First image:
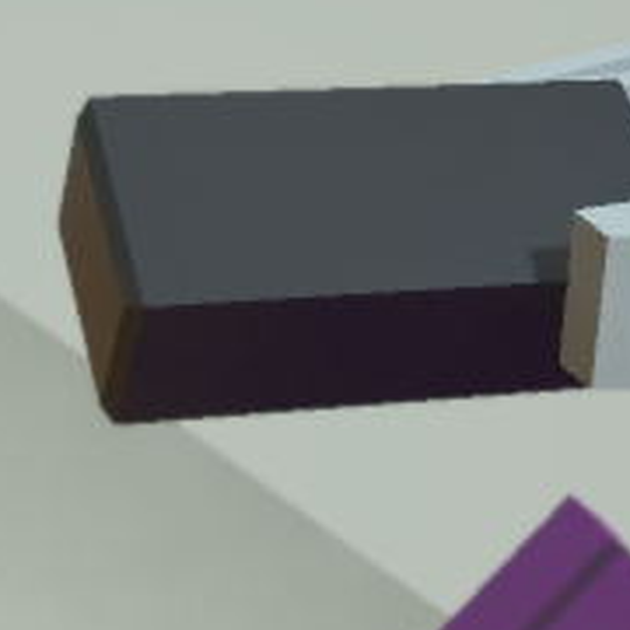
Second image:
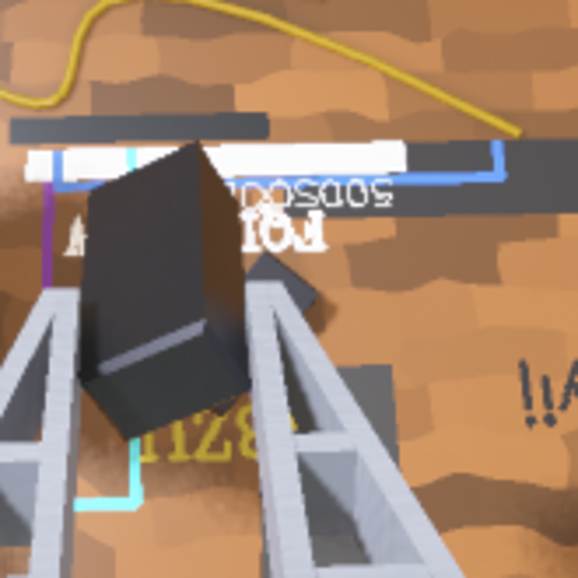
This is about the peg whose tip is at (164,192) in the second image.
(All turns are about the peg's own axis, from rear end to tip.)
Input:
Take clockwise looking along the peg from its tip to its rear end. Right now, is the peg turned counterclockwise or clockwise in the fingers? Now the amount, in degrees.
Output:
28° clockwise

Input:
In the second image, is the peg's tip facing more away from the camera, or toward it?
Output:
away

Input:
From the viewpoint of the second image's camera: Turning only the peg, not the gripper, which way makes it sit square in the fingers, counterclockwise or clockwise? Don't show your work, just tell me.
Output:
clockwise
